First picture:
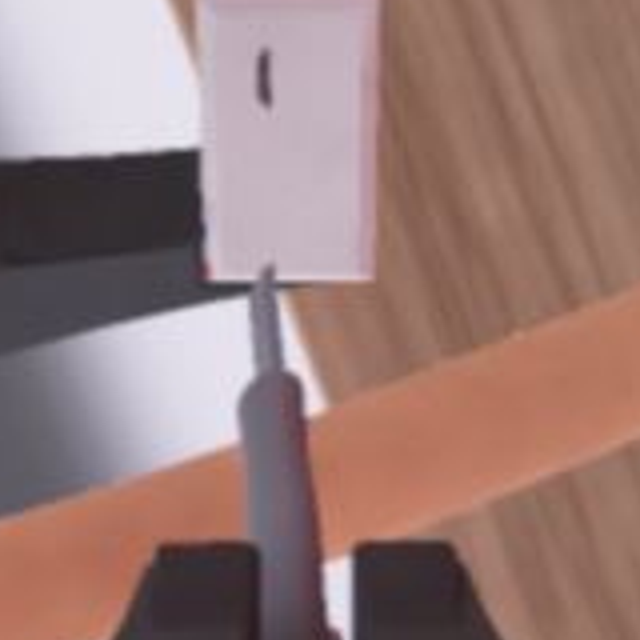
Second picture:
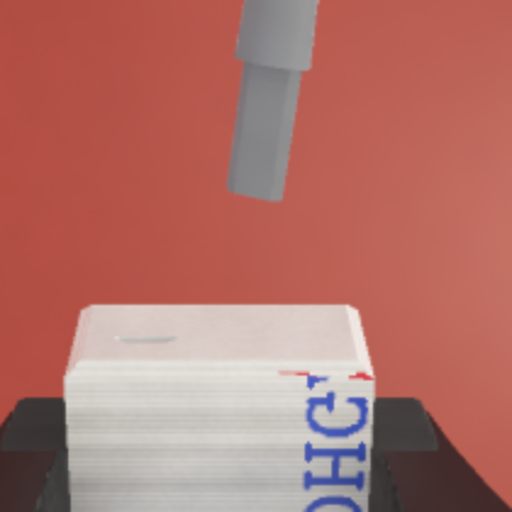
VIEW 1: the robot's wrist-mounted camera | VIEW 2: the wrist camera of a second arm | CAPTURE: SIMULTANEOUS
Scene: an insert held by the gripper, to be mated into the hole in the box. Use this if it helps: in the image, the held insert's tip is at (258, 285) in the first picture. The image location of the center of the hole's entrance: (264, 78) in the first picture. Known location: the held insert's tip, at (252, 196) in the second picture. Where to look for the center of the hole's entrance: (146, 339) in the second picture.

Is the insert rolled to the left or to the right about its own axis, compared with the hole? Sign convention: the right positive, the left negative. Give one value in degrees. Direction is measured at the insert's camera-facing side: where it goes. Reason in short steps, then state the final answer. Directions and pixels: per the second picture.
Across its leading end, its midline runs from (225, 190) to (279, 202)
Matched to the hole, that would run from (224, 192) to (280, 199)
So it's rolled about 20° to the left
Answer: -20
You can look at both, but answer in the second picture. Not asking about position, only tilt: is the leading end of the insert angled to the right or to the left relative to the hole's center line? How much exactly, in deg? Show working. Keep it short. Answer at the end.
Leading end at (252, 196)
10 mm back along its center line: (267, 96)
If it were straight, that would be at (253, 97)
The difference has a component of 14.0 px to the right
At about 10.49 px/mm, that's 14.0 / 10.49 = 1.3 mm
Its back end leans asin(1.3 / 10) = 7° that way, so its leading end points to the left
Answer: left, 7 deg
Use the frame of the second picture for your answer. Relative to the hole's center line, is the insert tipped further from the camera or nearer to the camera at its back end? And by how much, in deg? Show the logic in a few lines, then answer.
Leading end at (252, 196)
10 mm back along its center line: (267, 96)
If it were straight, that would be at (253, 97)
The difference has a component of 2.3 px further from the camera
At about 2.89 px/mm, that's 2.3 / 2.89 = 0.8 mm
Its back end leans asin(0.8 / 10) = 5° that way, so its leading end points nearer to the camera
Answer: further, 5 deg
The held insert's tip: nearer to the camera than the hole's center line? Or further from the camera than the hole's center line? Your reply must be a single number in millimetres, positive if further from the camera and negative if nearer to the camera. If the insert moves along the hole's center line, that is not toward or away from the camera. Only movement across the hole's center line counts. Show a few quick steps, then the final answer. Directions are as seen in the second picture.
The second picture: leading end at (252, 196), hole at (146, 339)
The first picture: leading end at (258, 285), hole at (264, 78)
Let g be the gap along the axis, d the offset away from the second picture's camera, and s the offset to the right in the second picture
s ≈ 10.7 mm
In the second picture it looks 13.7 mm out along the axis: 0.89 g + 0.45 d - 0.02 s = 13.7
In the first picture it looks 0.0 mm across the axis (right is positive): 1.0 d + 0.06 s = 0.0
Solving: g = 16.0 mm, d = -0.6 mm
Answer: -0.6
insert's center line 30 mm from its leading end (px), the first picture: (287, 570)
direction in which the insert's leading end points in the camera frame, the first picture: [-0.08, -0.66, 0.75]
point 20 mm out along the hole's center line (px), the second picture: (142, 155)
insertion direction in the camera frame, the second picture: [0.00, 0.93, 0.36]
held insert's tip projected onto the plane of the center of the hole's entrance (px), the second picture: (250, 341)
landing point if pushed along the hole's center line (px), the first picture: (261, 181)
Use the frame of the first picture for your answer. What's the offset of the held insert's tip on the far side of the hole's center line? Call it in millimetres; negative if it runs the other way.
+10.8
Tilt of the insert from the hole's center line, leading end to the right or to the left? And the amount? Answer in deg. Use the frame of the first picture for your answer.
left, 5 deg
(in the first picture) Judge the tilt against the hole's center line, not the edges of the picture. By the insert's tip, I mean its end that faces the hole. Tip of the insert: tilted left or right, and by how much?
Left by 5°
